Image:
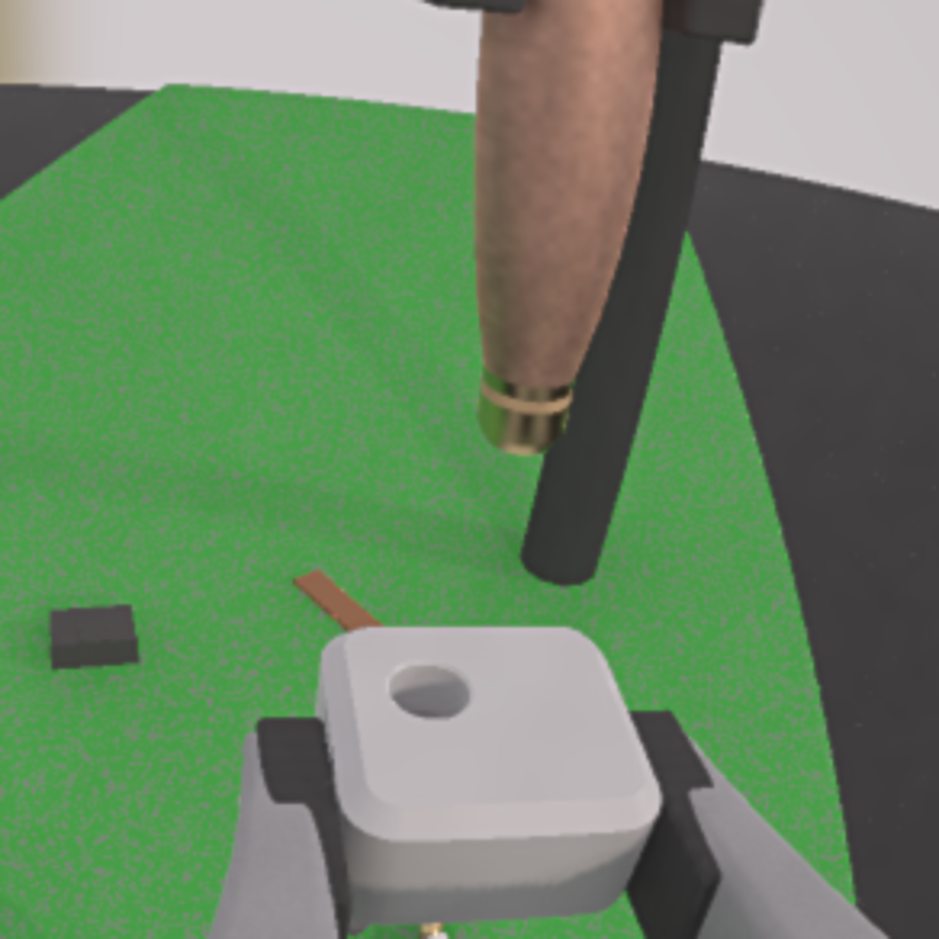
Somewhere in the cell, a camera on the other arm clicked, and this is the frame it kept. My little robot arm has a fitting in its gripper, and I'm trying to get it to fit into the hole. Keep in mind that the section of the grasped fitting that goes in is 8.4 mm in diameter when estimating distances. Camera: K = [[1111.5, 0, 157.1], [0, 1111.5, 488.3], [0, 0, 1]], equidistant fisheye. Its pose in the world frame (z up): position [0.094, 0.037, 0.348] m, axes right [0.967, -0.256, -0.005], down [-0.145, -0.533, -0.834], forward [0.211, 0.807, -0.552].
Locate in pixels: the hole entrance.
(430, 688)
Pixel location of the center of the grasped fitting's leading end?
(517, 436)
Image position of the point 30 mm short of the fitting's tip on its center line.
(561, 119)
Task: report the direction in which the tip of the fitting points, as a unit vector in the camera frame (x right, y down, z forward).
[0.01, 0.85, 0.53]
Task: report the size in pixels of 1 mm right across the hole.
9.3
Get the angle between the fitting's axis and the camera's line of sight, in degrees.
62 deg
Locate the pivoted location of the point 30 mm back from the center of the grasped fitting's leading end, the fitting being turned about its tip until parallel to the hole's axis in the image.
(565, 118)
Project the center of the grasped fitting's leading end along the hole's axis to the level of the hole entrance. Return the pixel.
(468, 682)
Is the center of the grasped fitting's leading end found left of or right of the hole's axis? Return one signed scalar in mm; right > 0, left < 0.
3.9
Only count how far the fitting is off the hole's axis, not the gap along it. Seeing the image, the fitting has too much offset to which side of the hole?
The right
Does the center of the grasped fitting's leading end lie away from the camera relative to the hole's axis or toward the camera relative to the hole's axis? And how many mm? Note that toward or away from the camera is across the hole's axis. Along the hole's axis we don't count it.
away, 2.3 mm
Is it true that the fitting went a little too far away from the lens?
Yes
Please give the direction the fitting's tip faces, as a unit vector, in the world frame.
[0.00, -0.03, -1.00]
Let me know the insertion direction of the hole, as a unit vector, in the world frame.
[-0.01, -0.03, -1.00]
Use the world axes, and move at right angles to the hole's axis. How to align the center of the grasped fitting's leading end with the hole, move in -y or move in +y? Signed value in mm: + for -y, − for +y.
-0.3
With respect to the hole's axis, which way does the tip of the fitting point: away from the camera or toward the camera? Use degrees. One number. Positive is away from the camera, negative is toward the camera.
1
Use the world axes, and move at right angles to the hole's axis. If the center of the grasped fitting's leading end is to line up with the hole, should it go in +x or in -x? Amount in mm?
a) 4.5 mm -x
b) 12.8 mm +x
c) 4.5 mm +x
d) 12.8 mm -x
a
